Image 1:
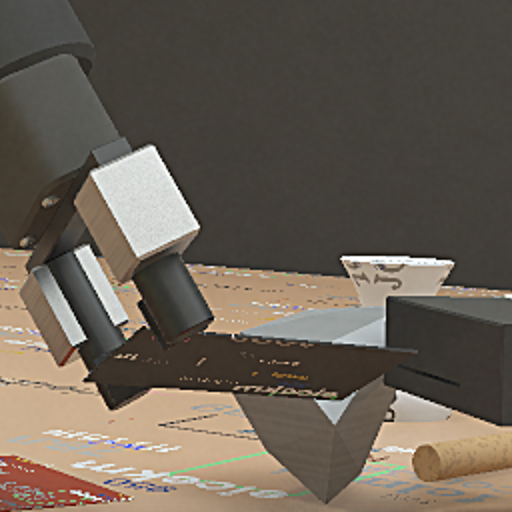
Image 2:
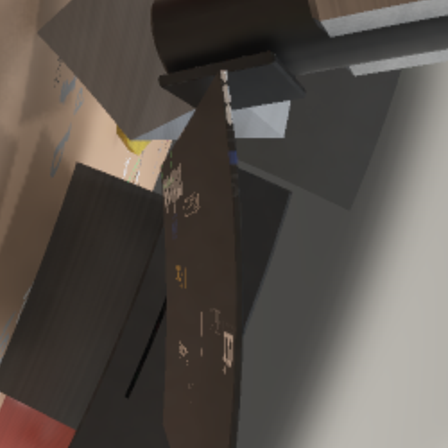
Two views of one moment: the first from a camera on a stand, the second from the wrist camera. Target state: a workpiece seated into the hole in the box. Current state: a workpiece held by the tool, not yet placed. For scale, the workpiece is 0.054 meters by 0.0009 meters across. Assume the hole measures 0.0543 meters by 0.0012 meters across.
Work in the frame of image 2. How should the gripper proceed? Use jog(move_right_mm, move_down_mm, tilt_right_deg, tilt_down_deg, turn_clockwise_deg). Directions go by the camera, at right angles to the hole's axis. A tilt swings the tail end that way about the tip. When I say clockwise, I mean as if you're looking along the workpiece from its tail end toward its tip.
jog(1.3, -1.8, -3, -5, 23)
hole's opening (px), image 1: [423, 373]
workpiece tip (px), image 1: [378, 376]
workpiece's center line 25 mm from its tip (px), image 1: [303, 370]
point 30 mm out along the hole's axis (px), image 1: [333, 374]
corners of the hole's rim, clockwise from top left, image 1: [391, 361], [458, 383], [458, 387], [391, 365]
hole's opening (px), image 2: [171, 290]
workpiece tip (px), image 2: [168, 296]
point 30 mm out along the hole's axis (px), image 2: [176, 284]
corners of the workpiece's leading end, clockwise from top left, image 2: [160, 173], [164, 173], [166, 416], [162, 416]
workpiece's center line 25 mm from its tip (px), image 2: [180, 303]
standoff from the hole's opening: 16 mm
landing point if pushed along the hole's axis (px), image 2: [166, 298]
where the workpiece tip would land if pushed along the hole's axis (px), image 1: [426, 376]

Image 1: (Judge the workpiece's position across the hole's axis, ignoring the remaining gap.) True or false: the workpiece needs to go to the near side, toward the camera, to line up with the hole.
False
